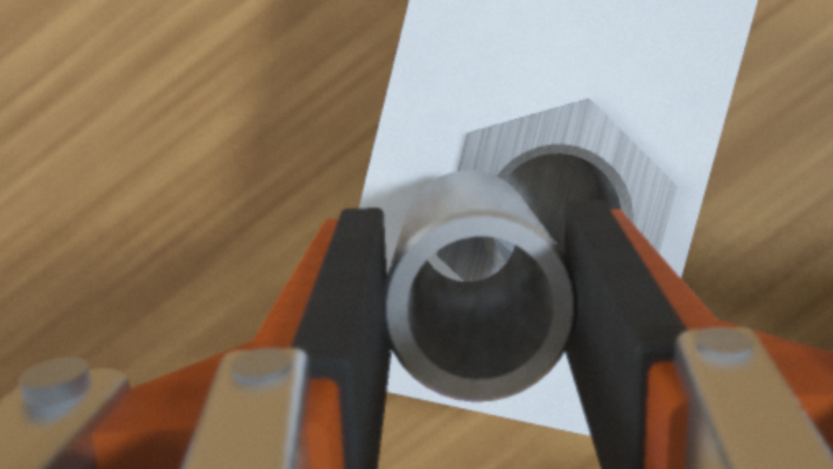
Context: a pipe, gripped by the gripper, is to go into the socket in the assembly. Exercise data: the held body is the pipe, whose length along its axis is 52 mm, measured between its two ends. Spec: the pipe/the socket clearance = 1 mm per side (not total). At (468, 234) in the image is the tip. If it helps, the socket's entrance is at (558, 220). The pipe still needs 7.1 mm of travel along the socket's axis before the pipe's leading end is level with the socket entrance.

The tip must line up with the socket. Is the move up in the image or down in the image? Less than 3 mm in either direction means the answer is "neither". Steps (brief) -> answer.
Tip at (468, 234), socket at (558, 220)
Gap along the axis ≈ 7.1 mm
Pushed straight in, it lands at (467, 228)
Its miss has a component of 6.4 px down in the image
Scale that way ≈ 5.2 px/mm
Offset = 6.4 / 5.2 = 1.2 mm
=> neither
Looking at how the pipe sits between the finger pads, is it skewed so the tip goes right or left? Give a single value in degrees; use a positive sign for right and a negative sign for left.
0
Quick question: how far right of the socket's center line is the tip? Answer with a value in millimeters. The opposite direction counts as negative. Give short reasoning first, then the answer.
Tip at (468, 234), socket at (558, 220)
Gap along the axis ≈ 7.1 mm
Pushed straight in, it lands at (467, 228)
Its miss has a component of 90.7 px left
Scale that way ≈ 5.24 px/mm
Offset = 90.7 / 5.24 = 17.3 mm
=> -17.3
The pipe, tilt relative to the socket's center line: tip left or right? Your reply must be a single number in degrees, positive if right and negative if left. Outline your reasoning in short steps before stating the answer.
Tip at (468, 234)
50 mm back along its center line: (480, 304)
If it were straight, that would be at (480, 304)
The difference has a component of 0.0 px left
At about 8.28 px/mm, that's 0.0 / 8.28 = 0.0 mm
Its back end leans asin(0.0 / 50) = 0° that way
=> 0
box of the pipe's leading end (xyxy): [403, 170, 532, 297]
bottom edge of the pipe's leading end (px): (468, 297)
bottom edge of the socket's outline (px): (557, 286)
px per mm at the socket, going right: 5.2
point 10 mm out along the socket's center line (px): (565, 229)
